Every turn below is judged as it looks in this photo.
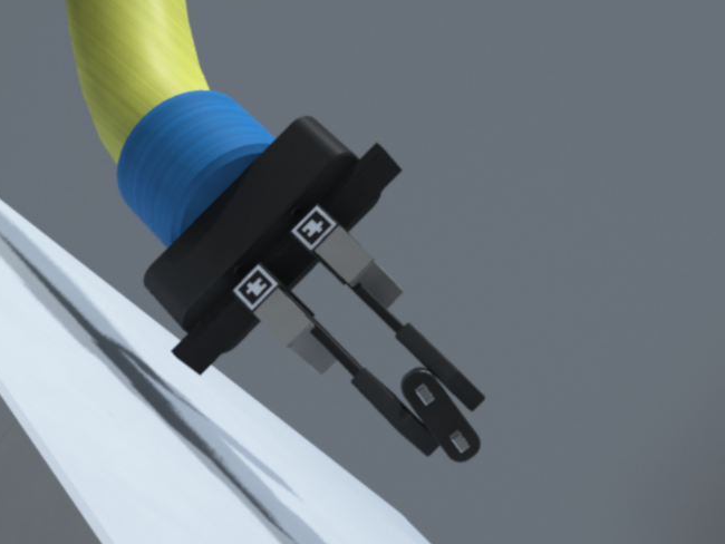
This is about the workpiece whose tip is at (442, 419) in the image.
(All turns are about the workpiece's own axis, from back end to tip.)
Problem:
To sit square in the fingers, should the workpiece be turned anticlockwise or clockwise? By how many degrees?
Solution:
anticlockwise, 9°
